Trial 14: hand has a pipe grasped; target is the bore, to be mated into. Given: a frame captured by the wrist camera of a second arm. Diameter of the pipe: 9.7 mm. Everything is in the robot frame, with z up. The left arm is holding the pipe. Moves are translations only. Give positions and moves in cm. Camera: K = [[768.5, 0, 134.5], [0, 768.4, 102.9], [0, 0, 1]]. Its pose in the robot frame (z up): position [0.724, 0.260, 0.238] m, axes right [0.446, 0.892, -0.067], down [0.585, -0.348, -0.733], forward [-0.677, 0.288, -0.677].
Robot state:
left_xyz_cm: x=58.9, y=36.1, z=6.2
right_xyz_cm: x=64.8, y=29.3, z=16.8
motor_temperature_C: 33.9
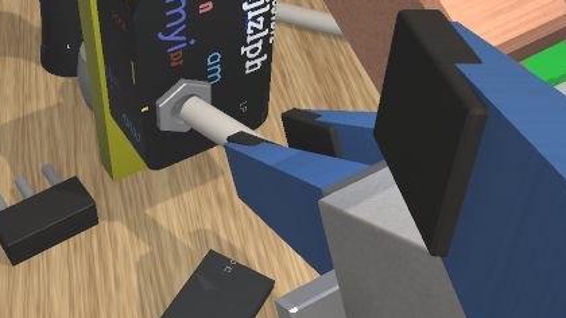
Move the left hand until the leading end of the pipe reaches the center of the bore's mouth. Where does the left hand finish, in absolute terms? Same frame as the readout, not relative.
x=58.7, y=36.1, z=6.0
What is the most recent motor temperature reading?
33.9 C
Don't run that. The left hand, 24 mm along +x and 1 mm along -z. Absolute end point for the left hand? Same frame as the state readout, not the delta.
x=61.3, y=36.1, z=6.1
